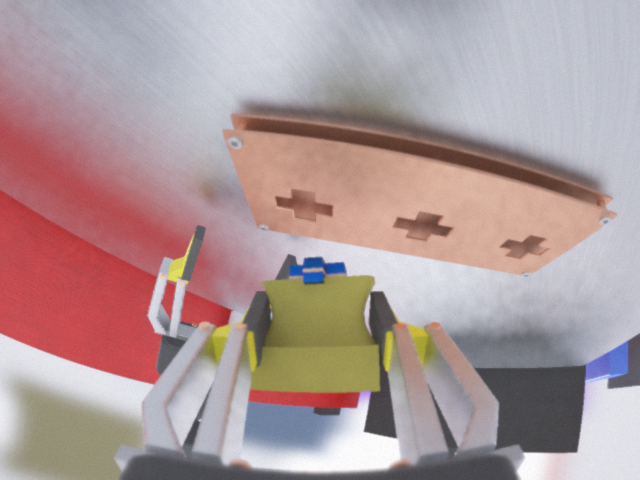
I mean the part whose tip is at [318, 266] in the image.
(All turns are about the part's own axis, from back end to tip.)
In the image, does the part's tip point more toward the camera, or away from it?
Away
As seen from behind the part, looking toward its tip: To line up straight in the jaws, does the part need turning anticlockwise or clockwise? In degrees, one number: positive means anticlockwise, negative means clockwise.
-10
